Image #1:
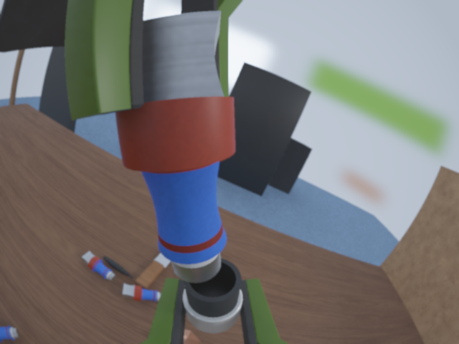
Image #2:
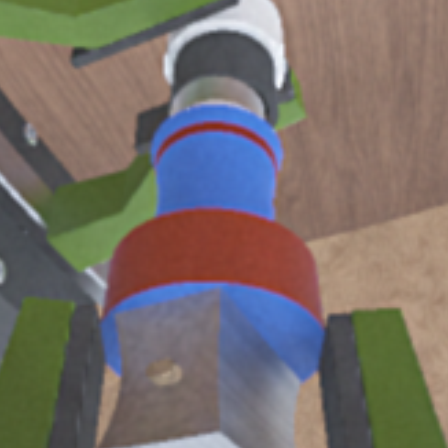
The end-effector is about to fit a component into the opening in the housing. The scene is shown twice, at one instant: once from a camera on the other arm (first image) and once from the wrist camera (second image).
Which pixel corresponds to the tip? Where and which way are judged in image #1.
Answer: (197, 265)
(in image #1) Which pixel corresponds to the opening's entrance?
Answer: (212, 277)
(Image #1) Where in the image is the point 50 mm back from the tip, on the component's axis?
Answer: (172, 70)
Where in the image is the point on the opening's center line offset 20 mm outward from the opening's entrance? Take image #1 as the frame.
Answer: (212, 228)
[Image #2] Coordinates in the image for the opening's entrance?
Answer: (223, 114)
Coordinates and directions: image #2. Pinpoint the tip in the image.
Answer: (217, 112)
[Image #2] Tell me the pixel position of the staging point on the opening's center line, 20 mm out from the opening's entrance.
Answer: (222, 209)
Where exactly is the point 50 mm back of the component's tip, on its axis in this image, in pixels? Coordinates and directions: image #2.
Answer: (211, 402)
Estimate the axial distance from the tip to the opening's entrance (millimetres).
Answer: 4.5 mm
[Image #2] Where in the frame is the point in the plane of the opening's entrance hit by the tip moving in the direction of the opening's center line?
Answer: (218, 93)
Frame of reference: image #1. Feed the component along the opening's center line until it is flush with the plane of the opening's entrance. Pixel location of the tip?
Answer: (198, 274)
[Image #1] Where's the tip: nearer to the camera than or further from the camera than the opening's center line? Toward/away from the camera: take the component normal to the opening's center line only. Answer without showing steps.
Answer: further
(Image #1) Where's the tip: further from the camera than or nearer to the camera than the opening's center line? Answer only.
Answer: further
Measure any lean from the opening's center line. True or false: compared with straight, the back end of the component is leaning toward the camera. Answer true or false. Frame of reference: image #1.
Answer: false
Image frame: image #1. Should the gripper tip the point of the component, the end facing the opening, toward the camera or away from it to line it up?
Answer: Away from it
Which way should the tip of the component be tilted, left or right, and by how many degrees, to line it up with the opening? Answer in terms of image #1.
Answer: Left, 5 degrees
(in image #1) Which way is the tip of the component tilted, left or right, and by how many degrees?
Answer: Right, 5 degrees
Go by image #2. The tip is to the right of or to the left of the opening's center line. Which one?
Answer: left
